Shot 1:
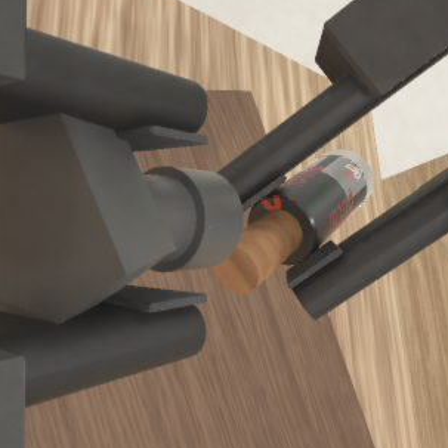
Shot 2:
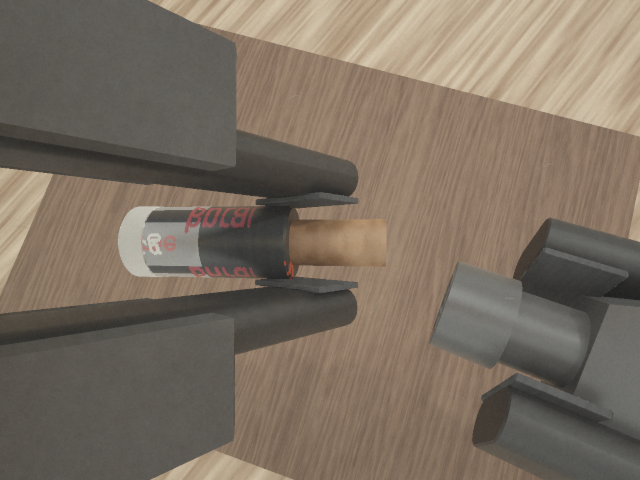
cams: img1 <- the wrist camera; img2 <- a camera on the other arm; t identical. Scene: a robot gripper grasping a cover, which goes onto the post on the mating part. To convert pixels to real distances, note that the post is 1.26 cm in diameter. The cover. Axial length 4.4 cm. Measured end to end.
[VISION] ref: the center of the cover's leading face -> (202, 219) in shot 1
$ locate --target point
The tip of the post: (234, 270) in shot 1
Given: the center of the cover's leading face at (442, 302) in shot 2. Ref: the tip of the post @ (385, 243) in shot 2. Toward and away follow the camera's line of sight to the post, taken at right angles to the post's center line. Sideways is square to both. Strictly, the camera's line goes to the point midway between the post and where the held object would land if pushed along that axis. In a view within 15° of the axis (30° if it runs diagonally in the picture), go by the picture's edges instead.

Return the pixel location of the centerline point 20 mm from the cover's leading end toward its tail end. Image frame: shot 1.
(136, 219)

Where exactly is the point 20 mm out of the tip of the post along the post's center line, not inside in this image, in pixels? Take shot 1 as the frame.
(186, 310)

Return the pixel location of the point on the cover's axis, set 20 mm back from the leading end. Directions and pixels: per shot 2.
(538, 337)

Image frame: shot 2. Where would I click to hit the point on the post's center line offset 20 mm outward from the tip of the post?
(465, 243)

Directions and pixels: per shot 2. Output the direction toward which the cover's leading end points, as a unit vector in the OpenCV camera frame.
[-0.89, -0.32, 0.32]

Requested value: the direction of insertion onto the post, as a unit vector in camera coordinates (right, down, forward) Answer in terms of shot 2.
[-0.99, -0.01, 0.17]

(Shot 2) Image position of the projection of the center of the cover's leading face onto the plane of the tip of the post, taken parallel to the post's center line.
(386, 300)

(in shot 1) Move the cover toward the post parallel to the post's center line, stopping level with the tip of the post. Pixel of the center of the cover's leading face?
(232, 199)

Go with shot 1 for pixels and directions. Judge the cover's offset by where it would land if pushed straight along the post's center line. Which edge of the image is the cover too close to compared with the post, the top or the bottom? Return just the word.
top

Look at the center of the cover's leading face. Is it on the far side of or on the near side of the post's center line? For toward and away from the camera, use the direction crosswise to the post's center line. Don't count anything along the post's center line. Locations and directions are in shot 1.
Near side

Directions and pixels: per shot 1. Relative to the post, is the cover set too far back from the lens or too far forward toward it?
Too far forward toward the lens, 12.1 mm.

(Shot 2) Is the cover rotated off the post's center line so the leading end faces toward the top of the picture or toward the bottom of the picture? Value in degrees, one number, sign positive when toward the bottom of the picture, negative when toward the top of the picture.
-19

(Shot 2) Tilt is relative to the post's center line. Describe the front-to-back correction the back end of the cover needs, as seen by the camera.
Leaning away from the camera

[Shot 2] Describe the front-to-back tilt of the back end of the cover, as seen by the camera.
Leaning toward the camera

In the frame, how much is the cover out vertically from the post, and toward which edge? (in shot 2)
14.1 mm, toward the bottom edge

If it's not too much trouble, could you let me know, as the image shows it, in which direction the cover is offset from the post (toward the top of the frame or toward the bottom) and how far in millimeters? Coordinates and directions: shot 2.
Toward the bottom of the frame, 14.1 mm
